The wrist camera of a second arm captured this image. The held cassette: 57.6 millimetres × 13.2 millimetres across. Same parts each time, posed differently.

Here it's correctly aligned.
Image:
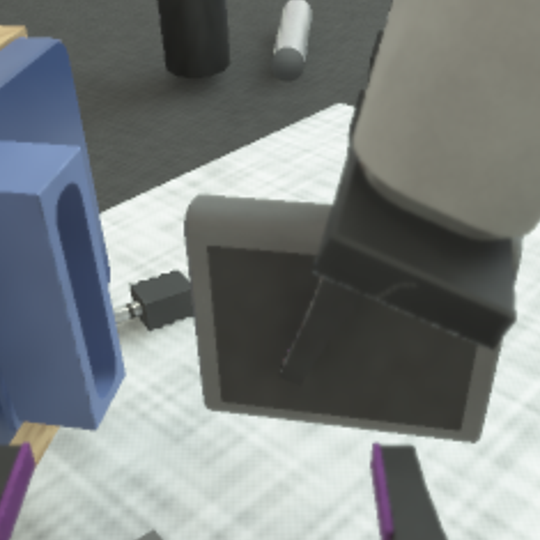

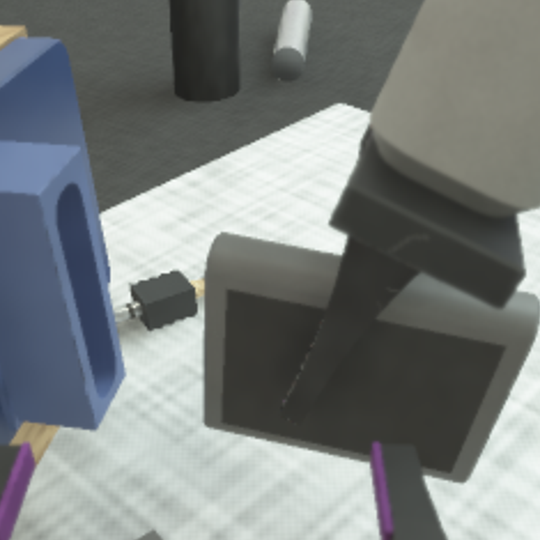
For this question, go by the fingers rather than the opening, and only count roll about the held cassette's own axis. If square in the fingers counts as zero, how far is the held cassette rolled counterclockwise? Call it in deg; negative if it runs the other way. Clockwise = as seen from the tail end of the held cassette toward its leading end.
15.2
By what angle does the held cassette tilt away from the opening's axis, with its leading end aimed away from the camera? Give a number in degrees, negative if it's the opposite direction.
-4.1
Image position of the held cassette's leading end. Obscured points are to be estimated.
(210, 337)
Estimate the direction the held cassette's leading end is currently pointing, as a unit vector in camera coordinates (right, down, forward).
[-0.97, -0.21, 0.08]

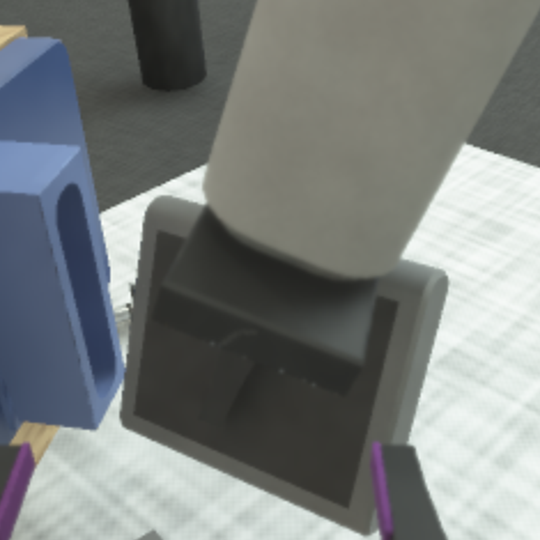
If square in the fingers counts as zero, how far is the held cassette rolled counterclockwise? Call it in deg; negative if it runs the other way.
-25.0
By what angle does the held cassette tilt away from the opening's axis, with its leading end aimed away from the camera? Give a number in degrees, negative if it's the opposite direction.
17.6
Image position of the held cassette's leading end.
(146, 316)
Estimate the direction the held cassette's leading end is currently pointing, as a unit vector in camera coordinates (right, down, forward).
[-0.85, -0.32, 0.43]

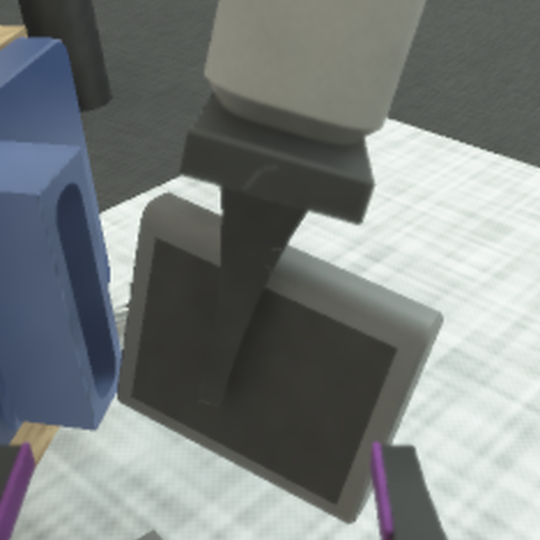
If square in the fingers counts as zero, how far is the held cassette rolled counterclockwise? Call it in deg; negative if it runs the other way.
4.5
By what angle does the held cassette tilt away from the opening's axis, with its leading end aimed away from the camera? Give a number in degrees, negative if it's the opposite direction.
7.7
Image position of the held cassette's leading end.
(141, 303)
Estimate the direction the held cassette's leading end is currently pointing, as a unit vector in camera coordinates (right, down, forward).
[-0.87, -0.43, 0.25]

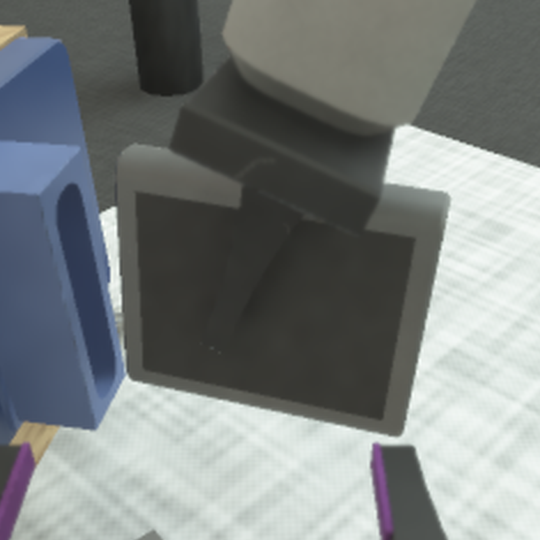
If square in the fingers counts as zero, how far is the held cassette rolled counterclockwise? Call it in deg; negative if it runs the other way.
-3.1
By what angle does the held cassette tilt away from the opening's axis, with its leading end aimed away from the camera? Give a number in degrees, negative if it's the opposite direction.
1.7
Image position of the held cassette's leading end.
(130, 270)
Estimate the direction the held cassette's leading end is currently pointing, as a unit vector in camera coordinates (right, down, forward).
[-0.96, -0.20, 0.18]

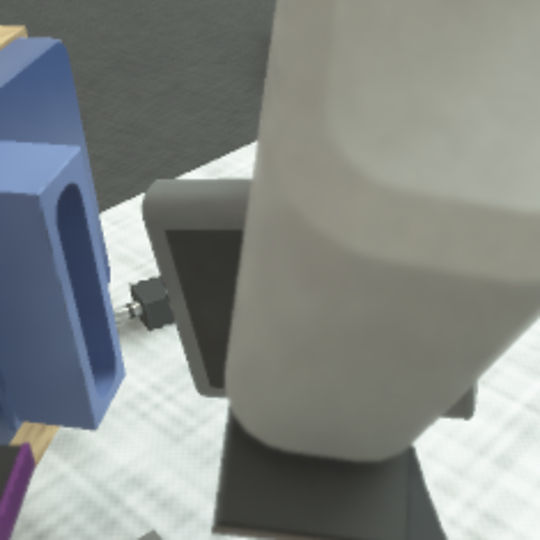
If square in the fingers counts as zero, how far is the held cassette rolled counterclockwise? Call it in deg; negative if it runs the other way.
-24.9
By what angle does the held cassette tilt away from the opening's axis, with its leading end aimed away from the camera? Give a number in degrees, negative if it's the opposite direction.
9.4
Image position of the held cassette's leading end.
(180, 296)
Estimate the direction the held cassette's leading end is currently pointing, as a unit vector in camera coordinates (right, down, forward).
[-0.94, -0.08, 0.32]
